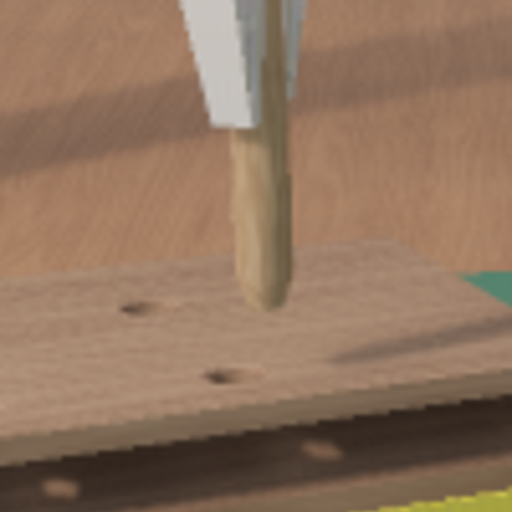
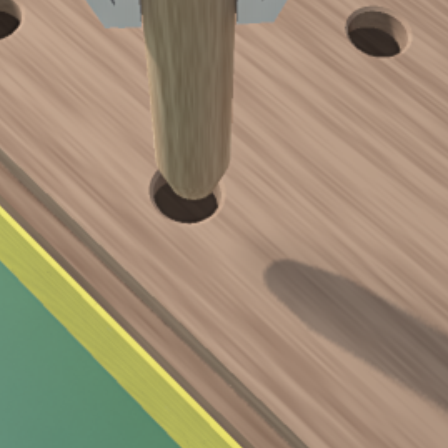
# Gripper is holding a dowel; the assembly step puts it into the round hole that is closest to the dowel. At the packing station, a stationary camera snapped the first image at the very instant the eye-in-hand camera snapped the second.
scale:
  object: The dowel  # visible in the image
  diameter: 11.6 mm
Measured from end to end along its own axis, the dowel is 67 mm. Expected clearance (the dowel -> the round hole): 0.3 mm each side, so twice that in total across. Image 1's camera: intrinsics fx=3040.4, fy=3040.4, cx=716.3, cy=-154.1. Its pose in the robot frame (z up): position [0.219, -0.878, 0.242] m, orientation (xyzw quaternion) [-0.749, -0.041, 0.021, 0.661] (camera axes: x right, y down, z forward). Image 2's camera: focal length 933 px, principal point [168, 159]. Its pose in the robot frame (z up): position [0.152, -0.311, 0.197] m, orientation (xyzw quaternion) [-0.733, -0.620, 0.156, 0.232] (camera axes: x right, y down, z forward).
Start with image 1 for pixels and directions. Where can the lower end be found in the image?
[266, 304]
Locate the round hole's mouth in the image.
[236, 374]
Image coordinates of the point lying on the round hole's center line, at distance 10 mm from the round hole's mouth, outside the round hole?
[236, 327]
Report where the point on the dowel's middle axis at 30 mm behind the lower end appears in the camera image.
[261, 164]
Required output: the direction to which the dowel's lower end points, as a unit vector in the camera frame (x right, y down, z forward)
[0.00, 0.98, 0.22]
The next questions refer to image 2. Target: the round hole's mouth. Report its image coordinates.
[187, 191]
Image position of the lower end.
[193, 178]
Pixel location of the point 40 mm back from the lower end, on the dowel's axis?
[188, 12]
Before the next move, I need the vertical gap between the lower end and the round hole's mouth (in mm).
15.5 mm
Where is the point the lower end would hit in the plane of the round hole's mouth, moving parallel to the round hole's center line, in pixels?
[186, 224]
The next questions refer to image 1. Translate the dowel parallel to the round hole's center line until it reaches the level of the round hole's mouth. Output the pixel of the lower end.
[266, 378]
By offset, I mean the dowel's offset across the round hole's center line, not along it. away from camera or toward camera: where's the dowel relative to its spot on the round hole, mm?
toward camera, 3.0 mm
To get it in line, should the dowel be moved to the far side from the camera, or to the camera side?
To the far side from the camera, 3.0 mm.
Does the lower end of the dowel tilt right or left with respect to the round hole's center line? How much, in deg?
Right, 2°
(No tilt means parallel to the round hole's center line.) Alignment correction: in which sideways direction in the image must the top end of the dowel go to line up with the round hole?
Right
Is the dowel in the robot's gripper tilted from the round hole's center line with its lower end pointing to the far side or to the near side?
Far side
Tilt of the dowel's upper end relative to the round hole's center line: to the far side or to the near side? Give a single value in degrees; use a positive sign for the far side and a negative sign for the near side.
-5
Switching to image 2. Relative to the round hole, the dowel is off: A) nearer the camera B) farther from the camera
A
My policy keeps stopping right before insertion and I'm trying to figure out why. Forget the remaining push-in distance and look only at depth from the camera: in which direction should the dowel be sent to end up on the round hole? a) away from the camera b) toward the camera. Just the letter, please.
a
